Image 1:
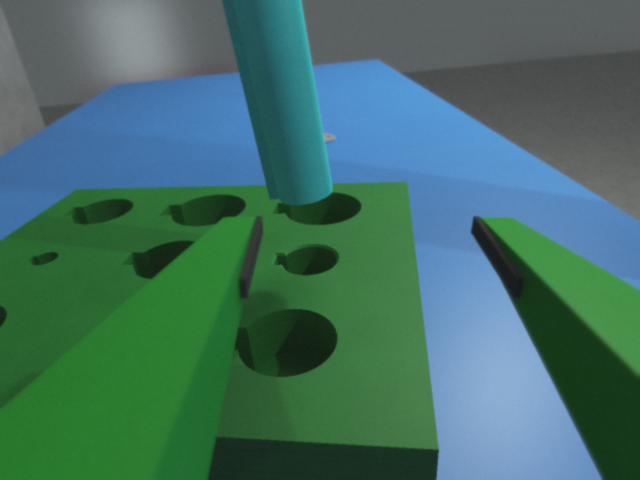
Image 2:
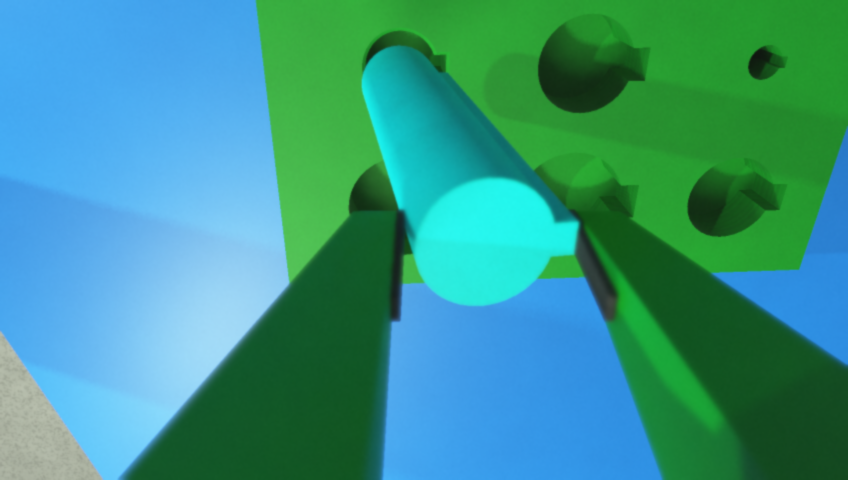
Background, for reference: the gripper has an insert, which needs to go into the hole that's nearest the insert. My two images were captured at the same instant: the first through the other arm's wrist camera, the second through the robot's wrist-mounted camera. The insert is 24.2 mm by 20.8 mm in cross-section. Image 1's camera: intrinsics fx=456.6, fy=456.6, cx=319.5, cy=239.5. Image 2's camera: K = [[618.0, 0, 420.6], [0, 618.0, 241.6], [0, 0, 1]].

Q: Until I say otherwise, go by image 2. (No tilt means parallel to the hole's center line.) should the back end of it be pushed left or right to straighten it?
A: left

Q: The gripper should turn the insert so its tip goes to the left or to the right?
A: So the tip goes to the right.

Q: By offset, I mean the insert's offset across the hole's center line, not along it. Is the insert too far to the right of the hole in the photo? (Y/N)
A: N

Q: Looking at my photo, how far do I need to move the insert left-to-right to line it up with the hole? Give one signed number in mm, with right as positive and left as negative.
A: +1.6 mm

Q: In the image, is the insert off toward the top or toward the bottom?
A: Top

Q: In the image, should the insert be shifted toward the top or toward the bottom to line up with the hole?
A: Toward the bottom

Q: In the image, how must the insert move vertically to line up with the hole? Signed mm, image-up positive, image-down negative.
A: -2.5 mm
